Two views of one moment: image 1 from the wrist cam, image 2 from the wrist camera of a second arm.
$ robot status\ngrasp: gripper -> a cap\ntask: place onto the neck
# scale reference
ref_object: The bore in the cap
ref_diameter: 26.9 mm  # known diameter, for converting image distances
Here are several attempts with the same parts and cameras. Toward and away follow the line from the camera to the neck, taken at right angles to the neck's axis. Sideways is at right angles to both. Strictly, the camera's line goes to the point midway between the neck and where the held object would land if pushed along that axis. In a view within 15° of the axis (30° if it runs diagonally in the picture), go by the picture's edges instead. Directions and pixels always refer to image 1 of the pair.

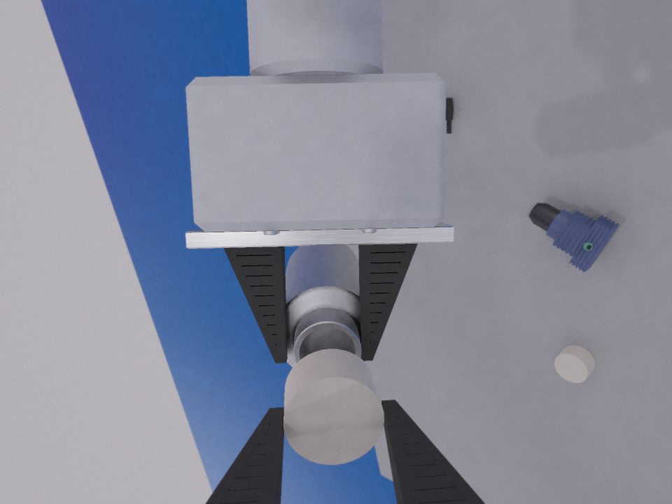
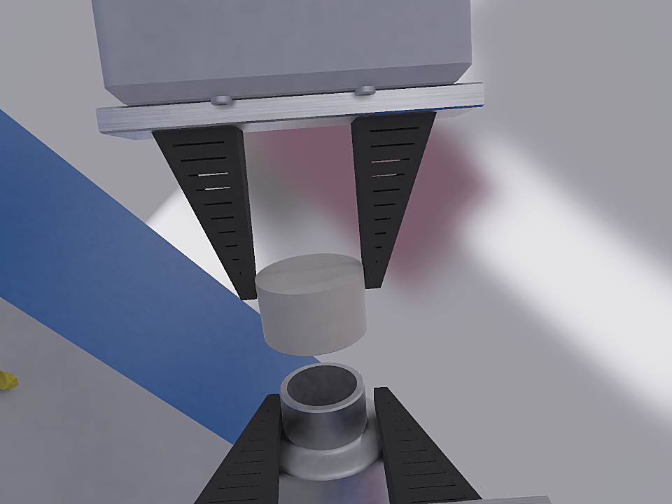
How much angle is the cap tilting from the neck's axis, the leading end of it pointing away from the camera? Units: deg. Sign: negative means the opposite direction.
0
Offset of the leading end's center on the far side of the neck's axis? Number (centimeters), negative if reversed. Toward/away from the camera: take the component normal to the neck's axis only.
0.51
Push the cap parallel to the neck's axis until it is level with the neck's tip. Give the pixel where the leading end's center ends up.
(329, 365)

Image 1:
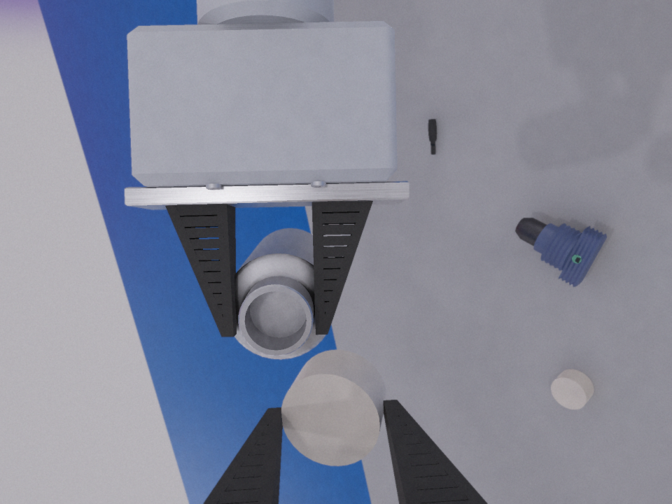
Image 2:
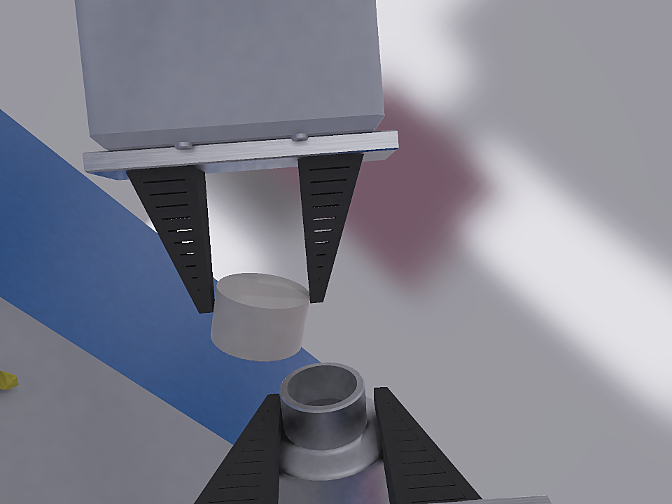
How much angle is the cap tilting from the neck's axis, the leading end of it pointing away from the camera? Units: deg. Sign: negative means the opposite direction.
-3
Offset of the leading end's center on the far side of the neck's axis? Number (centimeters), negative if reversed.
2.23
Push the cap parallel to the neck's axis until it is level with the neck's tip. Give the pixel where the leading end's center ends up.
(340, 386)

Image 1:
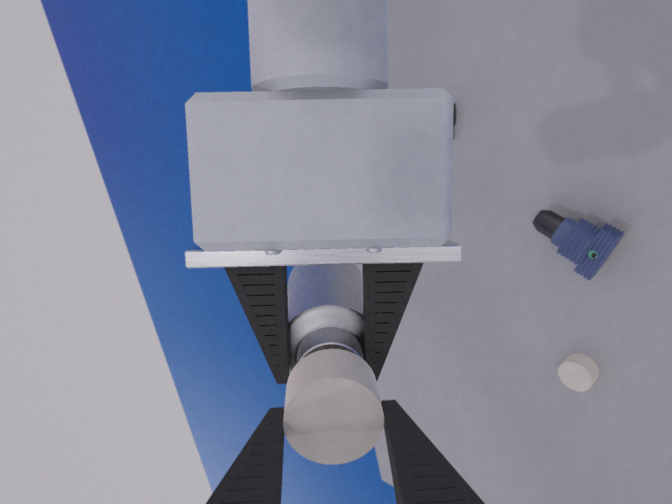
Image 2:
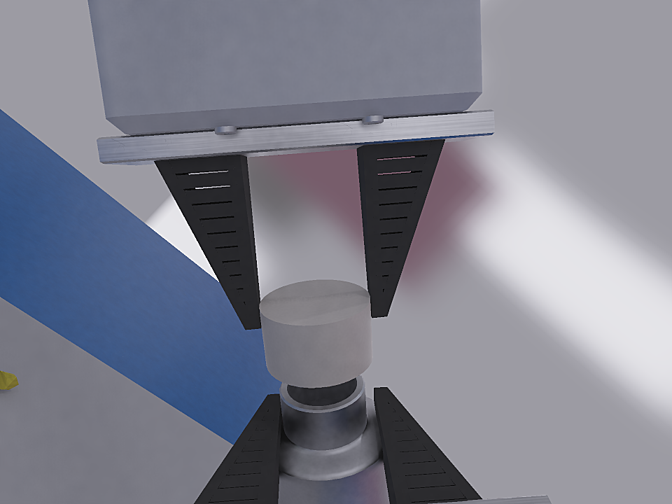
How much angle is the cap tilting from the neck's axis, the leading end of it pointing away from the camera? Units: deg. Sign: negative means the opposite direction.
0
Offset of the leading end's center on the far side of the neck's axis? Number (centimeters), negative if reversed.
0.00
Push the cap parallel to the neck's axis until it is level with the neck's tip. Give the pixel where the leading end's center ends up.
(331, 374)

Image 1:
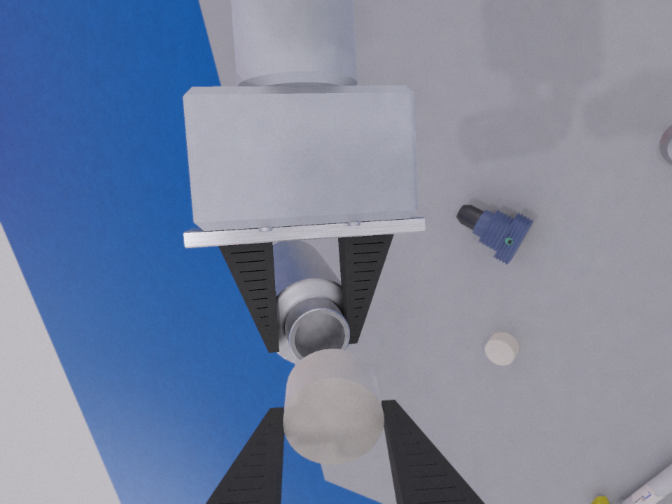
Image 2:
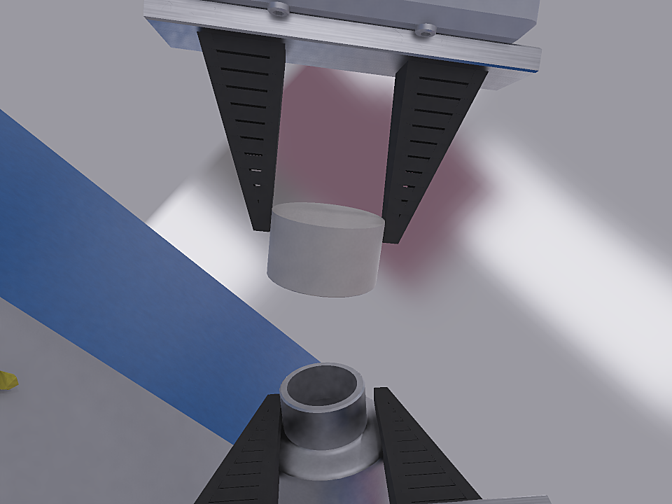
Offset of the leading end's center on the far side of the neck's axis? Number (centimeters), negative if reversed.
0.28
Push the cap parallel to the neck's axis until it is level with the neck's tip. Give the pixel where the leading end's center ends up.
(314, 347)
